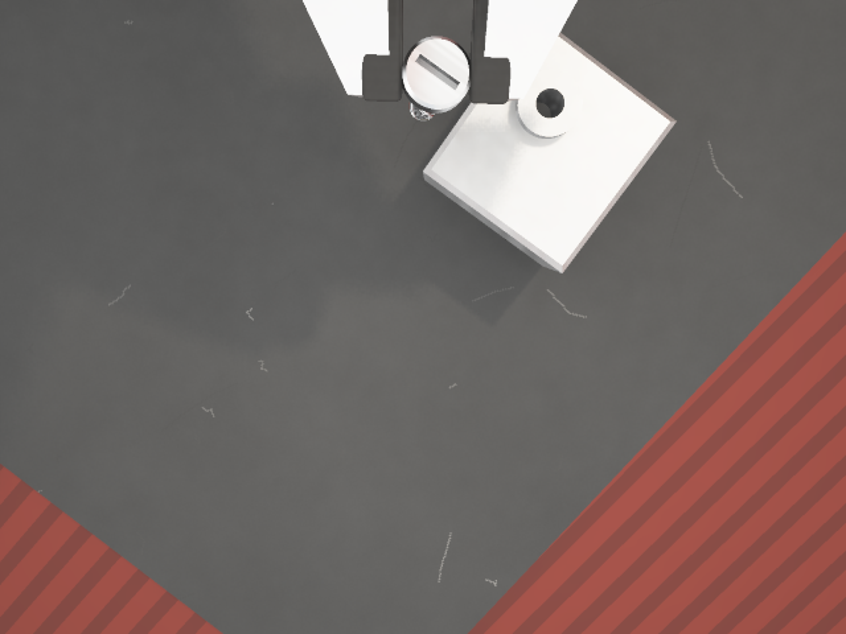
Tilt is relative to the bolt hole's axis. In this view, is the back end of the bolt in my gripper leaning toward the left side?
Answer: No
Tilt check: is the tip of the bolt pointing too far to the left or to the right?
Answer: left
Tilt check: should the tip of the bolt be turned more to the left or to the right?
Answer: right
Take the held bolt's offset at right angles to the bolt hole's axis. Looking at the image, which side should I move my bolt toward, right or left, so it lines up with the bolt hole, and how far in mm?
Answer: Right, 31 mm
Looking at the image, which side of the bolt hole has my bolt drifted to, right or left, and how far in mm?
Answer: Left, 31 mm
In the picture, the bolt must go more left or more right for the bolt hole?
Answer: More right
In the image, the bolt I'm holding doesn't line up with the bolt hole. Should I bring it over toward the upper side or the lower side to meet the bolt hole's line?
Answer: upper
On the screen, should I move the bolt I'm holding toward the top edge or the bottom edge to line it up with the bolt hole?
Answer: top
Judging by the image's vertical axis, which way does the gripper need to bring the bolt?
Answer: Up
